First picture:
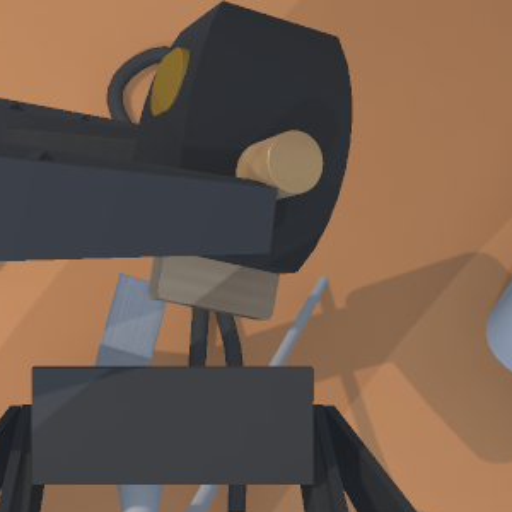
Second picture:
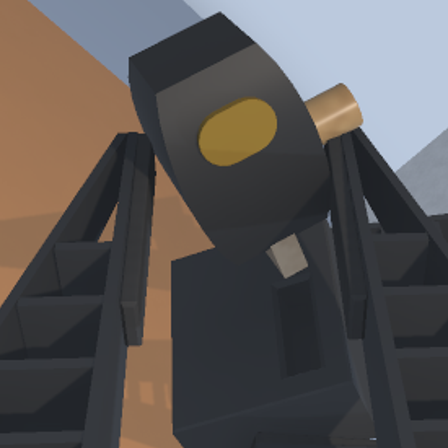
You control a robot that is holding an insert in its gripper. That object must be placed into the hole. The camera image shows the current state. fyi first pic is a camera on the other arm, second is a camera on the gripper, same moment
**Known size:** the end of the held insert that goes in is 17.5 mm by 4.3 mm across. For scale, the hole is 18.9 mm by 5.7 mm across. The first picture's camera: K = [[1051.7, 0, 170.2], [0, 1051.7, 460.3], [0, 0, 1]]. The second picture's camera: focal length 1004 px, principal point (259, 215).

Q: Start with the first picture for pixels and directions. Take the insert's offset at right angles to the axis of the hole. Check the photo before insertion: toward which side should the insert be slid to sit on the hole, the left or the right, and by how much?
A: The left, 9.8 mm
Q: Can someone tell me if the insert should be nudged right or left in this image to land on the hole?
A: It should be nudged left.
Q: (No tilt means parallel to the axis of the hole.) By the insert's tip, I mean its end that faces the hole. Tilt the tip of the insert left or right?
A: Right
